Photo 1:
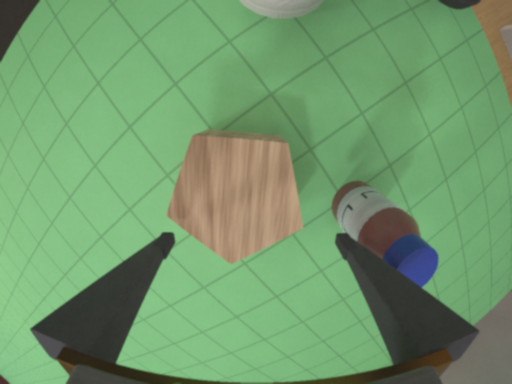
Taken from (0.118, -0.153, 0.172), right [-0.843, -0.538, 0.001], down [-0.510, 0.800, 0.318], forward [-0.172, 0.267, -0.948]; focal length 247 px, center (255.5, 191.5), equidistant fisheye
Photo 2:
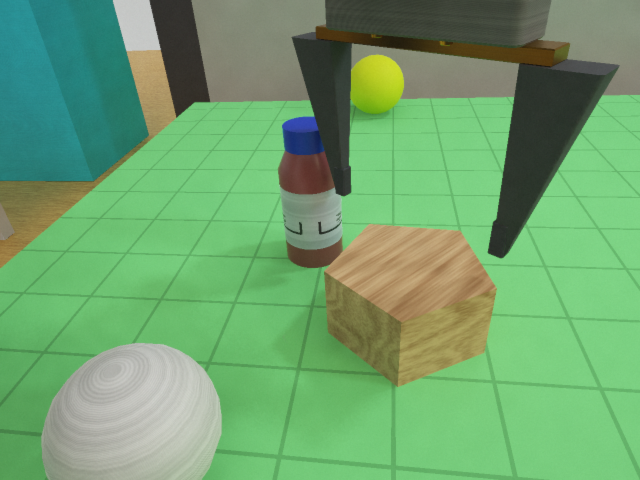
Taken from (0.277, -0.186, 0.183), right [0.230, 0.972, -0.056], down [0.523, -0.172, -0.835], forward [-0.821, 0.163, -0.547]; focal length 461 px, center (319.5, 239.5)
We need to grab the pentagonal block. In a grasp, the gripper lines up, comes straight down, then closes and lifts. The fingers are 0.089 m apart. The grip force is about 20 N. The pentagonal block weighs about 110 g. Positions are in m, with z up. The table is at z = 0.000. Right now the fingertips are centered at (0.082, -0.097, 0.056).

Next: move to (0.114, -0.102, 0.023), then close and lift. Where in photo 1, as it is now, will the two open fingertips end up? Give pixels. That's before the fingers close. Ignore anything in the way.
(153, 183) and (287, 183)

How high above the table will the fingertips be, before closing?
0.023 m

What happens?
A finger hits the pentagonal block on the way in.

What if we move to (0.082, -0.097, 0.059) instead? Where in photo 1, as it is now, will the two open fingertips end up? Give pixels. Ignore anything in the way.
(173, 239) and (336, 240)

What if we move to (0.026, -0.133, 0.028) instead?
(290, 217) and (407, 214)

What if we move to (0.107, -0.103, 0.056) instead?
(141, 206) and (307, 207)

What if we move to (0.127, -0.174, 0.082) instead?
(147, 59) and (379, 62)

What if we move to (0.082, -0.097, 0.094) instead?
(151, 278) and (358, 279)

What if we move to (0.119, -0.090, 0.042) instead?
(128, 204) and (273, 206)

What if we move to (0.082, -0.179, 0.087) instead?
(253, 101) and (456, 123)

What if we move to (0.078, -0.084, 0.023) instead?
(186, 231) and (314, 232)
